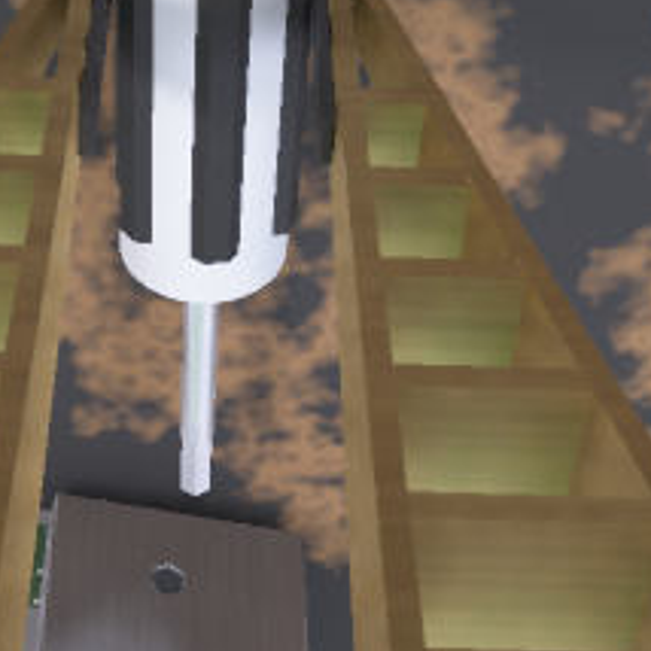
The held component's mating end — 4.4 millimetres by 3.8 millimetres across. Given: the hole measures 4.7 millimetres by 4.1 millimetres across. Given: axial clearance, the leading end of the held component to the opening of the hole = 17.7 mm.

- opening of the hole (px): (168, 579)
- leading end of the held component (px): (195, 483)
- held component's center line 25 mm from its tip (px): (199, 353)
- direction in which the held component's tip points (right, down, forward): [-0.03, 0.81, 0.58]
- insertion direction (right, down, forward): [-0.25, 0.80, 0.54]
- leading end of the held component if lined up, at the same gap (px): (198, 497)
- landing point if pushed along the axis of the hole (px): (165, 565)

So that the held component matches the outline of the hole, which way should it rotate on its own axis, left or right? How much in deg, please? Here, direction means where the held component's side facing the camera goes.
Can't tell exactly from this view: probably between 4° left and 24° right. A closer look or another angle would help.

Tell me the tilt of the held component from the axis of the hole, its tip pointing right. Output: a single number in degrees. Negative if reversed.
12

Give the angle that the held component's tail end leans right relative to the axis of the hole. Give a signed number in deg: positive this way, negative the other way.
-12

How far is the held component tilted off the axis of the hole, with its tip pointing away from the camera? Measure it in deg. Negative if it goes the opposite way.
5

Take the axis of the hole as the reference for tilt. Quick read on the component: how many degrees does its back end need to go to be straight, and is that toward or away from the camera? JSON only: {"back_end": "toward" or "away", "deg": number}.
{"back_end": "away", "deg": 5}

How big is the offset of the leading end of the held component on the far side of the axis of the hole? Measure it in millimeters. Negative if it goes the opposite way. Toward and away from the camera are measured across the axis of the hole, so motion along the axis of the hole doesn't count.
2

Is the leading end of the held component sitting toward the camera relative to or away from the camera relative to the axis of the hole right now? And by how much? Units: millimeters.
2 mm away
